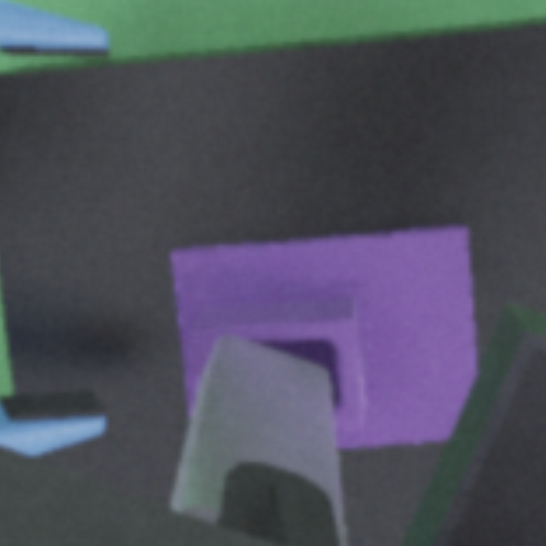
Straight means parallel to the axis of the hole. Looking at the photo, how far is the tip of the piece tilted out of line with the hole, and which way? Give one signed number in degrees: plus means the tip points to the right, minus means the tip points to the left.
-4°

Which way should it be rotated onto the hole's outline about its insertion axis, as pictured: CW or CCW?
CCW

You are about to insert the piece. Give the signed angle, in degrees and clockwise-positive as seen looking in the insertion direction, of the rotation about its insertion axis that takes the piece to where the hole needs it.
-26°

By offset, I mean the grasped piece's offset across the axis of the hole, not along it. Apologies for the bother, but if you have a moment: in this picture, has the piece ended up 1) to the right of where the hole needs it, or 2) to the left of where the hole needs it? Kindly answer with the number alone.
2

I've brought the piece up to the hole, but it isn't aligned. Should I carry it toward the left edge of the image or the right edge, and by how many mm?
The right edge, 2.2 mm

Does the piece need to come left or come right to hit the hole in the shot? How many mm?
Right, 2.2 mm
